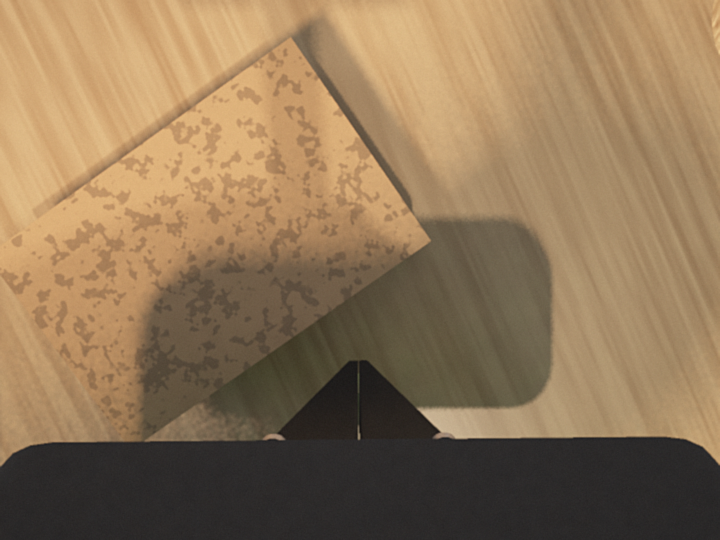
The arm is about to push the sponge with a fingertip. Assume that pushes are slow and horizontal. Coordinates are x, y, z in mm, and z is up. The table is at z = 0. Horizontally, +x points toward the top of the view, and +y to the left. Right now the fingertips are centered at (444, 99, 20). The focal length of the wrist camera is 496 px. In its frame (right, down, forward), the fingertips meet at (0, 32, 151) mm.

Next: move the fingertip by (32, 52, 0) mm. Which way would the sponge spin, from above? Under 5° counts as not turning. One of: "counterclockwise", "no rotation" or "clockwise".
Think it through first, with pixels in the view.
The push goes from (358, 376) to (183, 272).
In the view, it goes mostly left.
The center of mass is at (223, 247). Projected to the push's height, it's at (217, 248).
The push's line passes below the center of mass.
Pushing left, below the center of mass, turns it clockwise.
Answer: clockwise

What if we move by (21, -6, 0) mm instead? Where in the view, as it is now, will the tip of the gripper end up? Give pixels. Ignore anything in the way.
(379, 307)

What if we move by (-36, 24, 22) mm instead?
(266, 533)

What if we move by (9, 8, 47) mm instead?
(322, 397)

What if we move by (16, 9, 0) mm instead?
(330, 323)
